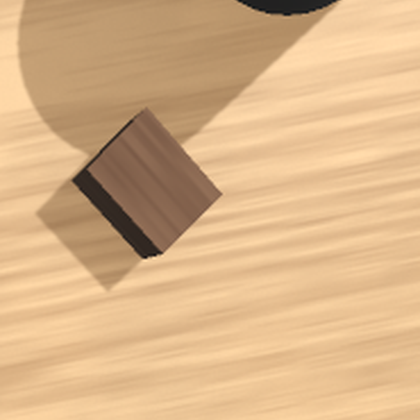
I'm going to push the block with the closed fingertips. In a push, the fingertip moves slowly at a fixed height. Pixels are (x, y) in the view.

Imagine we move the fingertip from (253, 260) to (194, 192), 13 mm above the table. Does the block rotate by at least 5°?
Yes
